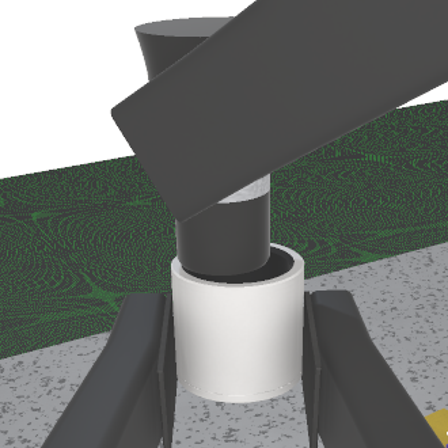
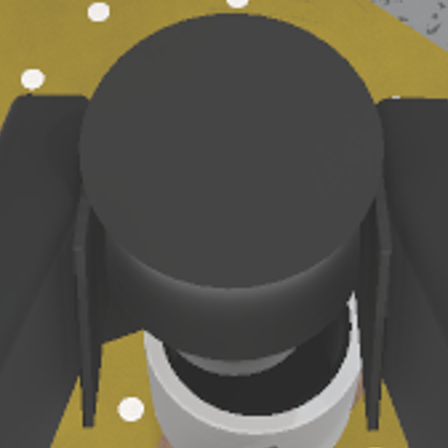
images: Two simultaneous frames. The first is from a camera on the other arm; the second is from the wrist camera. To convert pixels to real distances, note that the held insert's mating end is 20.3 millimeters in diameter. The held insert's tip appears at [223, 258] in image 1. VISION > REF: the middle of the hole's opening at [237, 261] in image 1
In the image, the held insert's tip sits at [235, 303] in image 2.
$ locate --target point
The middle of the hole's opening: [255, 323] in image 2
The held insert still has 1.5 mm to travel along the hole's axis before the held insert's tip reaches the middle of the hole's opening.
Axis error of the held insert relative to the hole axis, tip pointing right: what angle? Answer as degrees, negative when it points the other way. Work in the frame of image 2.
1
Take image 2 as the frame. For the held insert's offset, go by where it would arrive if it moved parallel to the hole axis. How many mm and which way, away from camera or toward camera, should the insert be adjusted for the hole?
2 mm toward the camera.
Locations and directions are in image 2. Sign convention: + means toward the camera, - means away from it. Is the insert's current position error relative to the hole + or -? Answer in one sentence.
The error is -.
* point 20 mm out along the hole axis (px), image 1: [236, 173]
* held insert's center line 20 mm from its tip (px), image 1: [221, 168]
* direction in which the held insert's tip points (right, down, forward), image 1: [0.02, 0.89, 0.46]
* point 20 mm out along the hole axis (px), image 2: [258, 268]
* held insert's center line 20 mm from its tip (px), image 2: [233, 246]
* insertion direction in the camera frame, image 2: [0.00, 0.39, 0.92]
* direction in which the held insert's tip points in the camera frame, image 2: [0.02, 0.39, 0.92]
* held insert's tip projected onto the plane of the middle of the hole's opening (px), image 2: [235, 307]
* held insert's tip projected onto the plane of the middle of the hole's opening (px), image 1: [223, 265]
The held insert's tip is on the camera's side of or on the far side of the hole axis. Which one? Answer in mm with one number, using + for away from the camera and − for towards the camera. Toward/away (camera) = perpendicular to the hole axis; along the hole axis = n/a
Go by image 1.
-2
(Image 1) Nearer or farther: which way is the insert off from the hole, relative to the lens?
Nearer
